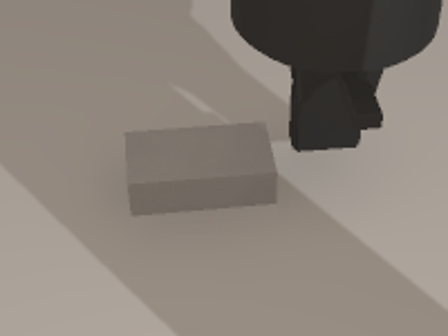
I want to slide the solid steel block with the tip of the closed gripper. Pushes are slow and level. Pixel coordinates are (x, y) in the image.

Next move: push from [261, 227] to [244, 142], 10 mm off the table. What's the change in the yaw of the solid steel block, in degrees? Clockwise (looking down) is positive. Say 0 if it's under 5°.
-47
